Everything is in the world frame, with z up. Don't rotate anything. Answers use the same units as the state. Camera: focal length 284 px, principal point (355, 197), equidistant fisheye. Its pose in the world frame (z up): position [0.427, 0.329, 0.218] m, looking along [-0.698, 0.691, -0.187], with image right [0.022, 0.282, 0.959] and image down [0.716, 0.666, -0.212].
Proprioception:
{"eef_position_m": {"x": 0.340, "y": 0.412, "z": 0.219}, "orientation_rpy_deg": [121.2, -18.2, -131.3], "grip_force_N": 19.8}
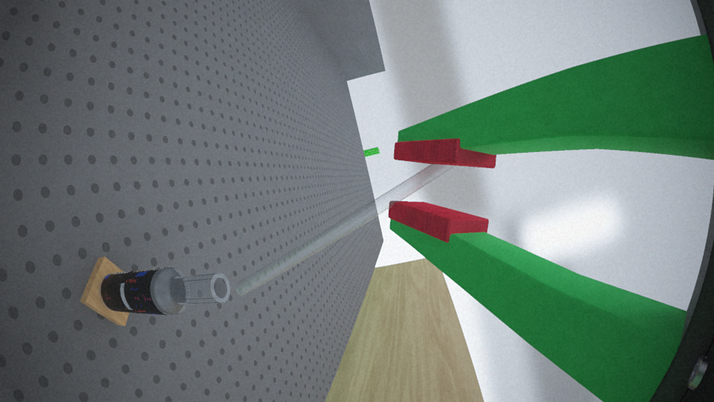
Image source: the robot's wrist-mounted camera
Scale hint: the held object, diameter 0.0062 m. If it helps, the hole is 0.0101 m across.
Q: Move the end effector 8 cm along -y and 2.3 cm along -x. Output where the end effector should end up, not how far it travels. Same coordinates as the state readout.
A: {"x": 0.317, "y": 0.332, "z": 0.219}

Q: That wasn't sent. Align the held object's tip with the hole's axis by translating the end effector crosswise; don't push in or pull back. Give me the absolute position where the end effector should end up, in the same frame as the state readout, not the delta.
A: {"x": 0.336, "y": 0.416, "z": 0.219}

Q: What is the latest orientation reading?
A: [121.2, -18.2, -131.3]
